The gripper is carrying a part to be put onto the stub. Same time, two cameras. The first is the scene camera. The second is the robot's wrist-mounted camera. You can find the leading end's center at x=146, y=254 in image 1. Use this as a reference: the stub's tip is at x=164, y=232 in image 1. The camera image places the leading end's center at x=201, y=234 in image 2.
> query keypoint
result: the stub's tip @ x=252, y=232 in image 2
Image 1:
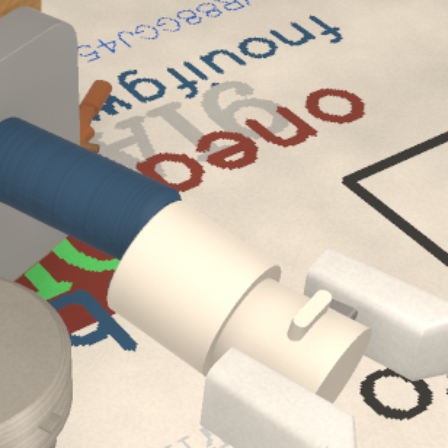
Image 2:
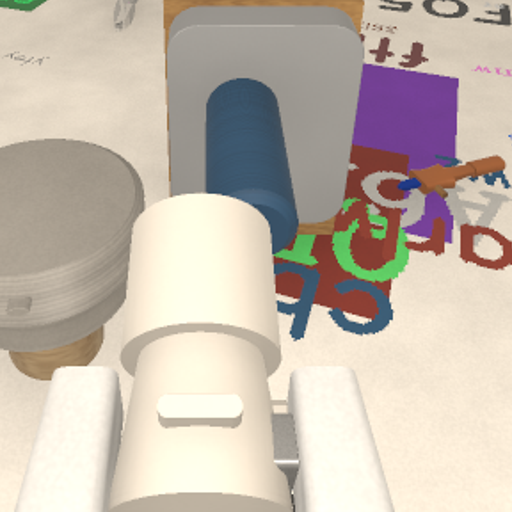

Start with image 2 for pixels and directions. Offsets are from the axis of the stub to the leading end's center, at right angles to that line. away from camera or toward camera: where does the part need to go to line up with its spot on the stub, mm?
away from camera, 2.6 mm
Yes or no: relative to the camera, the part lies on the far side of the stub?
No
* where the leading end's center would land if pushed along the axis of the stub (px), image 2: x=201, y=223
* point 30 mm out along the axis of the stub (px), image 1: x=285, y=290
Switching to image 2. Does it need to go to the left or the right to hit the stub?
right
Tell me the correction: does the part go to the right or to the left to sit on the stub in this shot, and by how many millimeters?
To the right, 9.8 millimeters
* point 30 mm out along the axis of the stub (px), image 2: x=263, y=368
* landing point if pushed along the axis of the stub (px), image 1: x=135, y=249
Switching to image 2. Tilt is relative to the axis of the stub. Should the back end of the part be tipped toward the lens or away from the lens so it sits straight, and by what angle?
Toward the lens, 12.8°
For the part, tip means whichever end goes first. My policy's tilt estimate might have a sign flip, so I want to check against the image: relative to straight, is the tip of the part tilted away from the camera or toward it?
The tip is tilted toward the camera.
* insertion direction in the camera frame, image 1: [-0.82, -0.34, 0.47]
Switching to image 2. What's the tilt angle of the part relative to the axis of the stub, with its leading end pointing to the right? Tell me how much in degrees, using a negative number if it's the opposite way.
0.2
